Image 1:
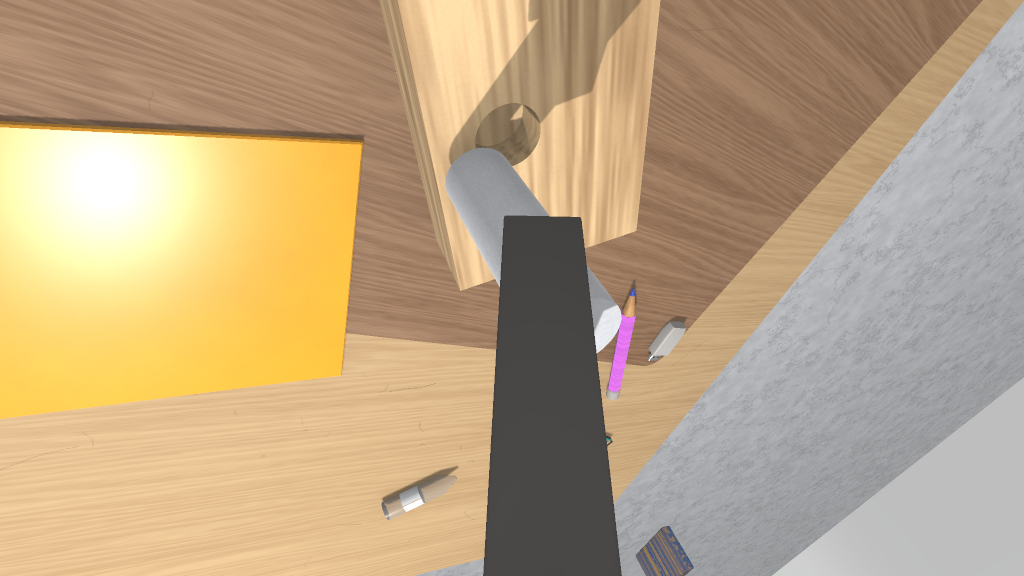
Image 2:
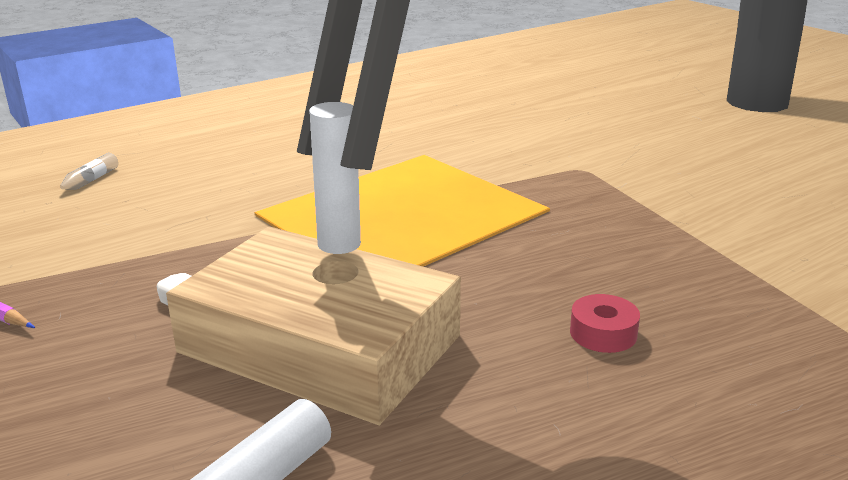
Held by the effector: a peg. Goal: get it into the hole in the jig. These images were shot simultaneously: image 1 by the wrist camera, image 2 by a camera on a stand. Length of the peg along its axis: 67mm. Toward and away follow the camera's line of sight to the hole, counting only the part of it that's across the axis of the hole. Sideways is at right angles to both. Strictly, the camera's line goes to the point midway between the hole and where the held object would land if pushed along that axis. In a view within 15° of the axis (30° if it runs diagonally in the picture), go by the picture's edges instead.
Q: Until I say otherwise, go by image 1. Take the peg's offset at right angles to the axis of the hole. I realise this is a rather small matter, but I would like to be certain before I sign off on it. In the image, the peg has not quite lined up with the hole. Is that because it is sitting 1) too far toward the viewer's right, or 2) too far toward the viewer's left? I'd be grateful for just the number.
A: 2

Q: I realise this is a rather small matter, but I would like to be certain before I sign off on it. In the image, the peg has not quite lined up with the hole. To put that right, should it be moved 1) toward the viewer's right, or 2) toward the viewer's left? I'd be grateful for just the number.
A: 1
